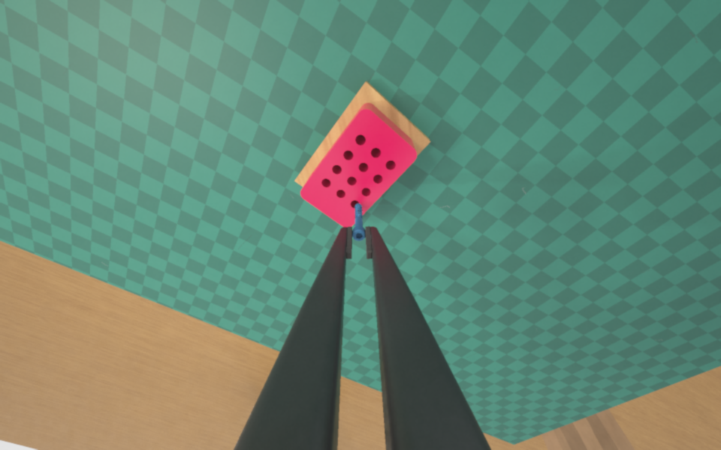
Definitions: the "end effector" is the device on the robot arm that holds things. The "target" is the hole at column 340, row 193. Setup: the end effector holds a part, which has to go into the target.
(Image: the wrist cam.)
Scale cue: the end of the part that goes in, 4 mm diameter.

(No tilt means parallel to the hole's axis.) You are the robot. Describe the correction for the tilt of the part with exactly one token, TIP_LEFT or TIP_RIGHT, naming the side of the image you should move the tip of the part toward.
TIP_RIGHT
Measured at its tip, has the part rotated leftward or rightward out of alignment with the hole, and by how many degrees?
Leftward, 4.6°
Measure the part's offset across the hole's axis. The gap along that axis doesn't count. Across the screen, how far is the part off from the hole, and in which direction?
11.2 mm to the right
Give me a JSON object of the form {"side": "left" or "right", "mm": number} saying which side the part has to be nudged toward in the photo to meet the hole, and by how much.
{"side": "left", "mm": 11.2}
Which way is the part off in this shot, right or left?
It's off to the right.
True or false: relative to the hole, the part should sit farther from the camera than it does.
False
